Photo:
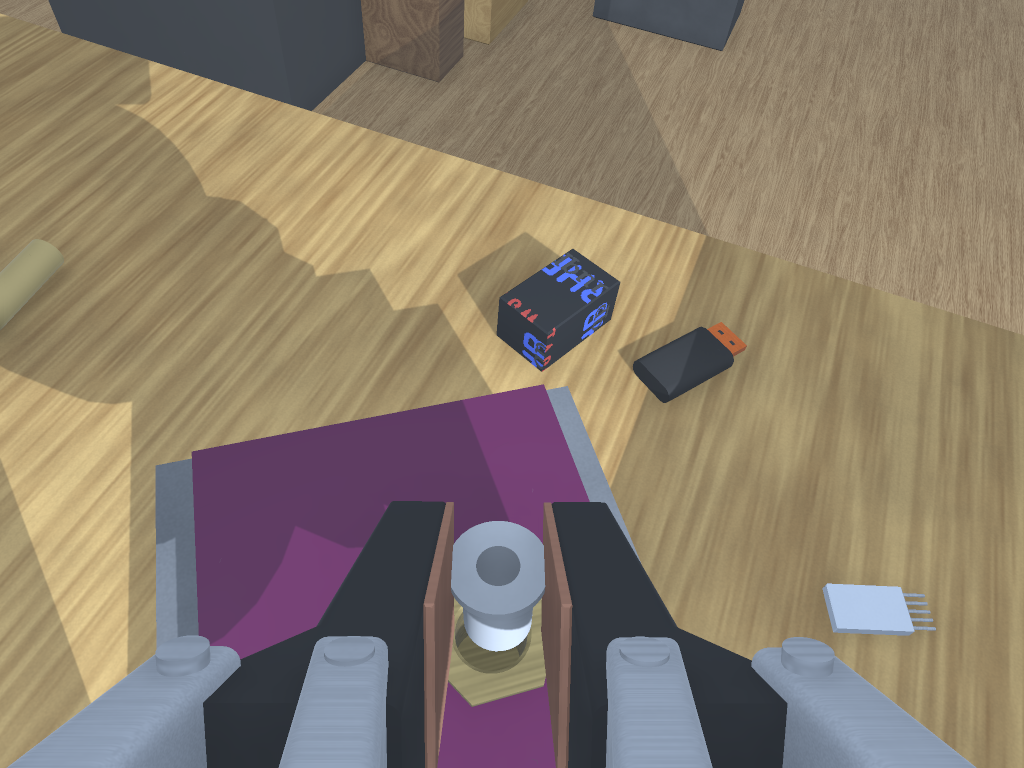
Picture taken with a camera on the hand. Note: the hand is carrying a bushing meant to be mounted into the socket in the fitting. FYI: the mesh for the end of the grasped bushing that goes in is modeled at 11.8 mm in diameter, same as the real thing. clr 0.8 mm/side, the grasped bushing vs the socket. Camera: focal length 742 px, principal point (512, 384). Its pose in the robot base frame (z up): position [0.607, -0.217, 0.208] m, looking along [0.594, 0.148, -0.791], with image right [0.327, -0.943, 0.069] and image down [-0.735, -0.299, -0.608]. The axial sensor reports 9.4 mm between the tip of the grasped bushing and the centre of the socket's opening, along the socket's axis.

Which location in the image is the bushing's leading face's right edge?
(531, 621)
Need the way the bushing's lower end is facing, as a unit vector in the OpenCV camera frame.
[-0.02, 0.67, 0.74]
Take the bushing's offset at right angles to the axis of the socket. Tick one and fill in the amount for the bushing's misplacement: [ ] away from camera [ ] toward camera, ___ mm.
Toward camera, 0.6 mm
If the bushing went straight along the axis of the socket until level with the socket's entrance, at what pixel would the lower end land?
(495, 636)
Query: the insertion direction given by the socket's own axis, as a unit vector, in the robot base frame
[0.00, 0.00, -1.00]
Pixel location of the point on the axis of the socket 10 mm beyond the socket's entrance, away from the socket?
(494, 612)
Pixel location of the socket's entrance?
(491, 632)
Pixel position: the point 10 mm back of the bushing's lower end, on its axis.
(498, 591)
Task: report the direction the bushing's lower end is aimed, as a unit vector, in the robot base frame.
[-0.05, -0.07, -1.00]
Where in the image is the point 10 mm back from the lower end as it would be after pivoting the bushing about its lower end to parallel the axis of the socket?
(501, 595)
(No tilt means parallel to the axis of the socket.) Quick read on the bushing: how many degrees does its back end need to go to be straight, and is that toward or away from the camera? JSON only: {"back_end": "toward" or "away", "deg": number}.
{"back_end": "toward", "deg": 4}
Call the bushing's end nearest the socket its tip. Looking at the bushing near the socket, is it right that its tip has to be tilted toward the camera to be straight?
No
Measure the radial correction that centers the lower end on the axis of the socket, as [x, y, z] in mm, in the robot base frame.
[0.5, 0.9, 0.0]
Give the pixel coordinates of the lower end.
(497, 617)
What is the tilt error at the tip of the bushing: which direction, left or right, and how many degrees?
Right, 3°
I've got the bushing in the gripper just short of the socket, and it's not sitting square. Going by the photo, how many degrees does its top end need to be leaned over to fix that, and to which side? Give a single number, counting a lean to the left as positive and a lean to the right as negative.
-3°
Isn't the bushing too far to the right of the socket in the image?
Yes
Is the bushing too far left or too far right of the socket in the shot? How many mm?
Right, 0.8 mm
